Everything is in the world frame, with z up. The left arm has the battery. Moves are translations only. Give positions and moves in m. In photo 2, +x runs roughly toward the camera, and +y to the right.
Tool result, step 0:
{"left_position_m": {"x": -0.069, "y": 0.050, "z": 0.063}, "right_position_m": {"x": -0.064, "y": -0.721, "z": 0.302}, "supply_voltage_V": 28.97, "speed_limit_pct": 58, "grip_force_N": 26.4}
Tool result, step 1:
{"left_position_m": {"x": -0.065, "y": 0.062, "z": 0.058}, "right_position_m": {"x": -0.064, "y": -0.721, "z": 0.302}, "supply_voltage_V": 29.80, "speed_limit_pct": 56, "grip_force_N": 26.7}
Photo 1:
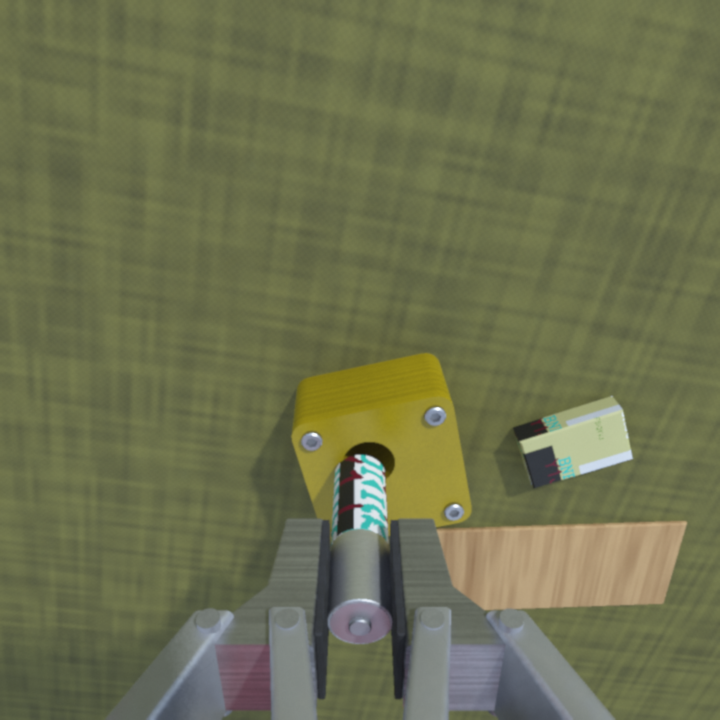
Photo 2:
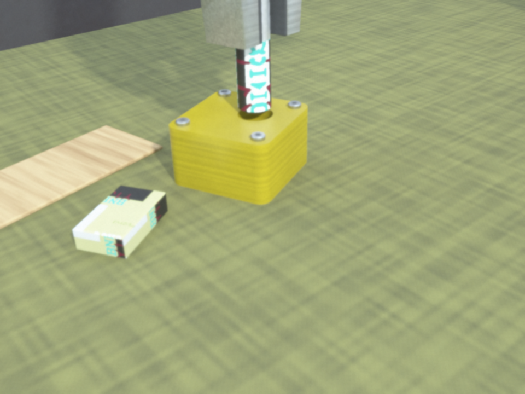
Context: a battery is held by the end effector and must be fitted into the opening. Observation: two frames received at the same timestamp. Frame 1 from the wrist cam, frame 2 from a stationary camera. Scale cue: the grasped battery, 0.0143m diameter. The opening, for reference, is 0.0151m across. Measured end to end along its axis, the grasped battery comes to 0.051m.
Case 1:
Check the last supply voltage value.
29.80 V

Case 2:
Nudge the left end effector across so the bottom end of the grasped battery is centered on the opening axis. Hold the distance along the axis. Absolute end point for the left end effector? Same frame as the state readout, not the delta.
{"x": -0.062, "y": 0.062, "z": 0.058}
